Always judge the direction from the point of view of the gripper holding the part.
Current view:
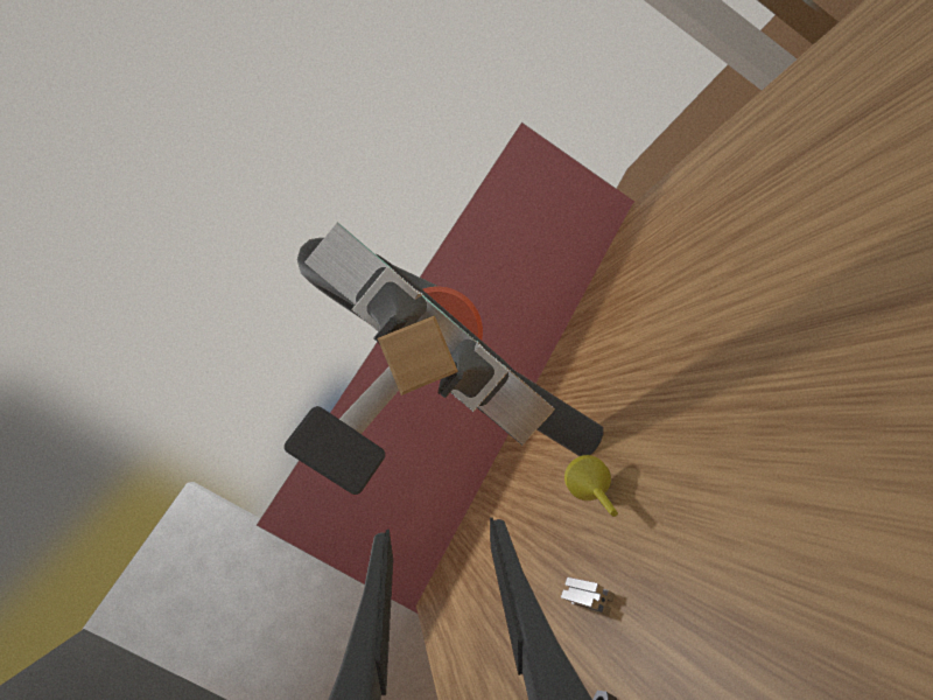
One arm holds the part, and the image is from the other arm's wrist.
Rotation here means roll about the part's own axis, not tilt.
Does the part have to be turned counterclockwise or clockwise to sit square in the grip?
clockwise
